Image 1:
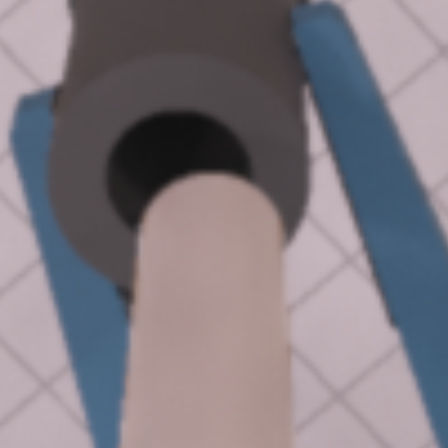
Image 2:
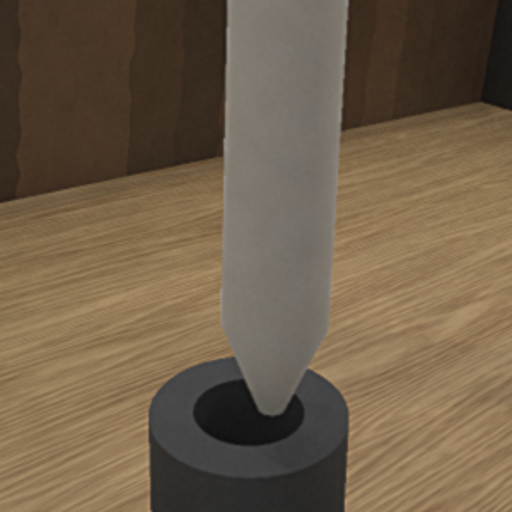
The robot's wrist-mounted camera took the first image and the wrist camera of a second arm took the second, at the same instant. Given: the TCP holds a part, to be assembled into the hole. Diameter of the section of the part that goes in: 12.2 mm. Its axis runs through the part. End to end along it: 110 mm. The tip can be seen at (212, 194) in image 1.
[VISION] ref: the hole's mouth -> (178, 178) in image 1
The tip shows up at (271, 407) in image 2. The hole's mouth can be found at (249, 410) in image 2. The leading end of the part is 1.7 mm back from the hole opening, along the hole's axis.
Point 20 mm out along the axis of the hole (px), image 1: (173, 277)
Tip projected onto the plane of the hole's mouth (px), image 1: (212, 187)
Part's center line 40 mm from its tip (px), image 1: (208, 397)
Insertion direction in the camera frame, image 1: [0.00, -0.28, 0.96]
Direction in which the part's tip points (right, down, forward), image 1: [0.00, -0.23, 0.97]
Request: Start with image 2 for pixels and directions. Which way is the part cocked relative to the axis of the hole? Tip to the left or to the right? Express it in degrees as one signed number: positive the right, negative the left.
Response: -1
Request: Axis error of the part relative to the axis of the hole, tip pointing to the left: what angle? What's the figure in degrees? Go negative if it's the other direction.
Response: +1
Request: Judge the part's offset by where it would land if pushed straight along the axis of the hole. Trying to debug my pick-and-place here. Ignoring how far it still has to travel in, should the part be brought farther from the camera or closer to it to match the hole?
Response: Farther
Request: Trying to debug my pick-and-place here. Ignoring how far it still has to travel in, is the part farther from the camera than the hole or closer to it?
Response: Closer
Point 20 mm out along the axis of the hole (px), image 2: (251, 257)
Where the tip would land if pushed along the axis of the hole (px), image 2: (271, 420)
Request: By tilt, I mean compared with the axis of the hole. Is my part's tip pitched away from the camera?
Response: No.
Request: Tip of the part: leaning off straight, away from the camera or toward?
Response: Toward
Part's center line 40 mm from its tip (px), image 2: (285, 68)
